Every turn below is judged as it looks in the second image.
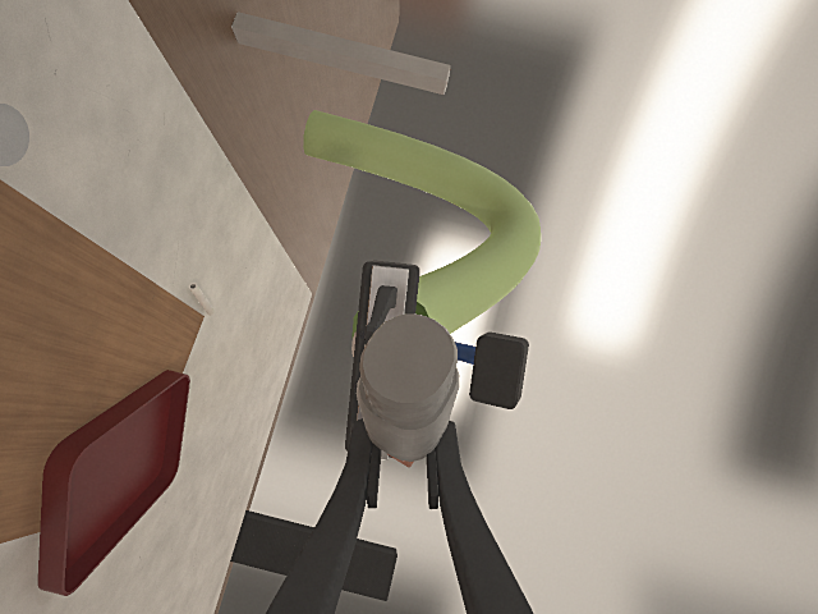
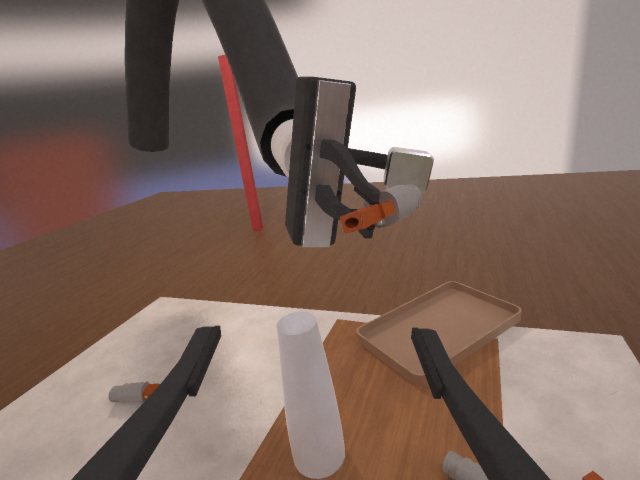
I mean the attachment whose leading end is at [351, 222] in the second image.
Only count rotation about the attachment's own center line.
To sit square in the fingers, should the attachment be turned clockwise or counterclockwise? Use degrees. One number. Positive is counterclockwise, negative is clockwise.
-29.9

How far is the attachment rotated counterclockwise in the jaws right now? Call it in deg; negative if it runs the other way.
29.9
